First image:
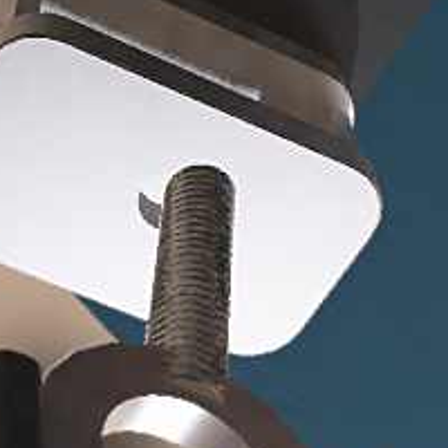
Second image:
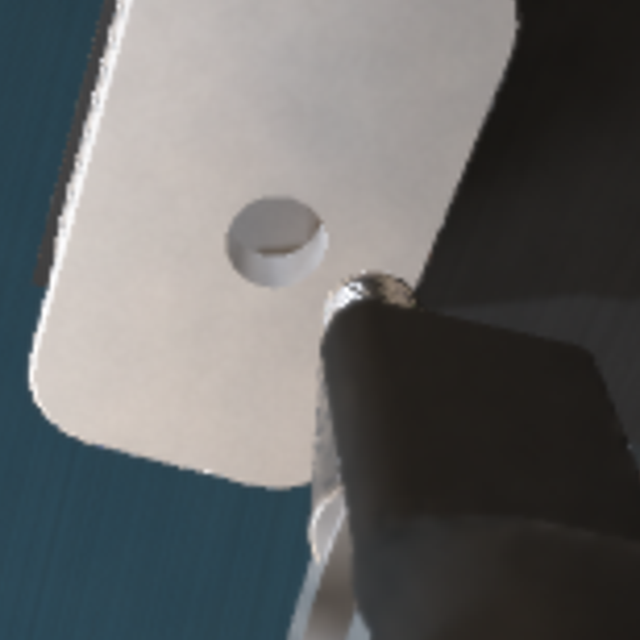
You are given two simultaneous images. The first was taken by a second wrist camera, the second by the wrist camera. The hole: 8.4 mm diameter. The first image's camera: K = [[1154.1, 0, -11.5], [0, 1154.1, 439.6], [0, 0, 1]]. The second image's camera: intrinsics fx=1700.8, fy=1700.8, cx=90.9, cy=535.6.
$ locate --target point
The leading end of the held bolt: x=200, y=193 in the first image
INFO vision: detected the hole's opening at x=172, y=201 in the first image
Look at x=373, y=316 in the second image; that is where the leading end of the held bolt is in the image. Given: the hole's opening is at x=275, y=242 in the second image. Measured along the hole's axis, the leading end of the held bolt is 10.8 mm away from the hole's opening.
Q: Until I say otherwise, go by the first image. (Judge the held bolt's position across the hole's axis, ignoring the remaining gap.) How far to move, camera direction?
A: 6.9 mm away from the camera.

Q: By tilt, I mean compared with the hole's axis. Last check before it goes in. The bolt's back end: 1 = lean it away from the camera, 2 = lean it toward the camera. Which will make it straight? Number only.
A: 2
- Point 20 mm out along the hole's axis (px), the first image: x=177, y=296
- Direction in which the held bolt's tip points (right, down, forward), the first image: [0.18, -0.70, 0.69]
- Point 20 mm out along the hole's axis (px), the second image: x=279, y=358
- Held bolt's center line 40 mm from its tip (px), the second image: x=372, y=583
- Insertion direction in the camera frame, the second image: [0.08, -0.57, 0.82]
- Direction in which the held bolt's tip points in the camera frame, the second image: [0.14, -0.50, 0.85]
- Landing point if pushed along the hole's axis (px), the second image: x=365, y=256
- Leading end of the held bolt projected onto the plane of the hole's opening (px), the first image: x=196, y=146

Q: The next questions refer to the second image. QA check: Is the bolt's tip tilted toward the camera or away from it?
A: The tip is tilted 4.9° away from the camera.

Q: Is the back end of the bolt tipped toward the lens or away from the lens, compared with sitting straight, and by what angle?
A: Toward the lens, 4.9°
